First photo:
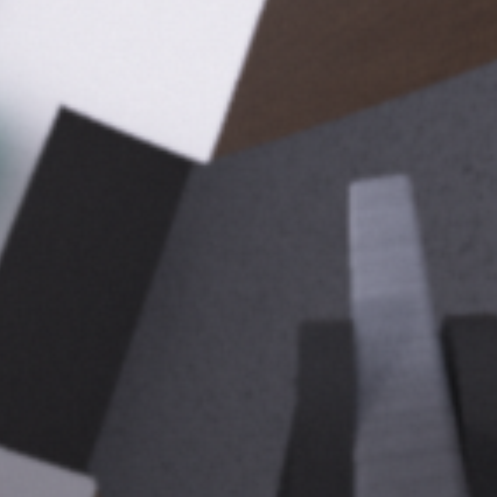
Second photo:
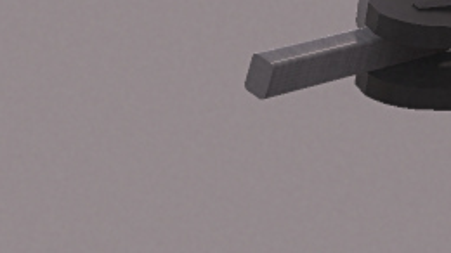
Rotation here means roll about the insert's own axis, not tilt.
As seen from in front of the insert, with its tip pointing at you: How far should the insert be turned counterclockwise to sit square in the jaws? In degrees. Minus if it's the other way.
+9
